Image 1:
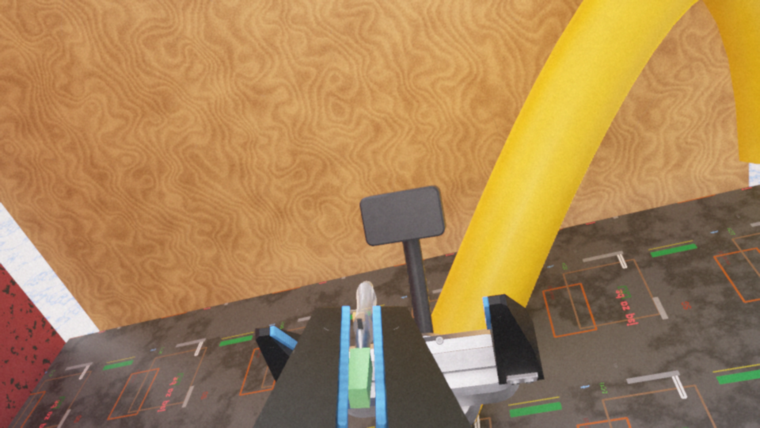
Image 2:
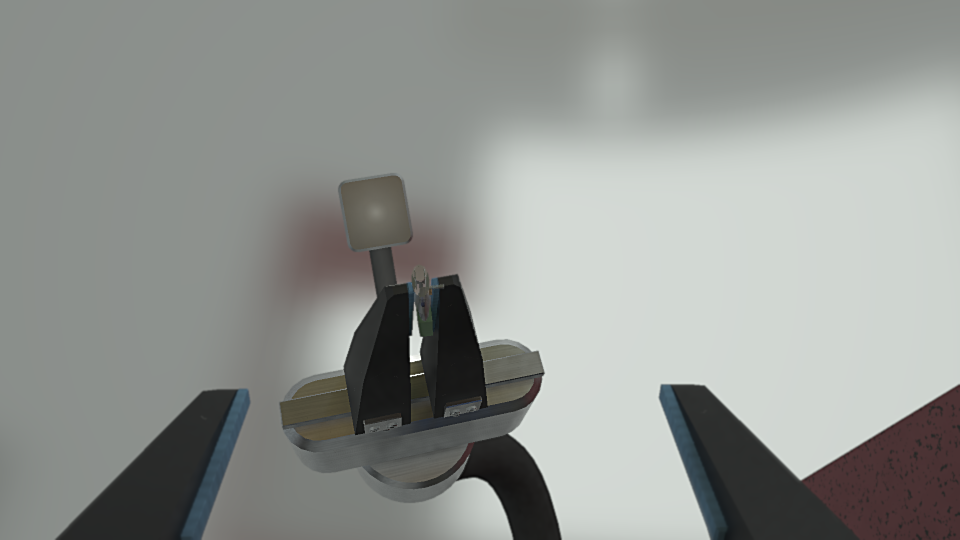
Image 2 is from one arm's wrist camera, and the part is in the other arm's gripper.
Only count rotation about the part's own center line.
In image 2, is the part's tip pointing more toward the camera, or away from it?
Toward
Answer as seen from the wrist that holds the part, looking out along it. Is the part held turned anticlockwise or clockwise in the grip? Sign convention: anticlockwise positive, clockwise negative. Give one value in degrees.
6
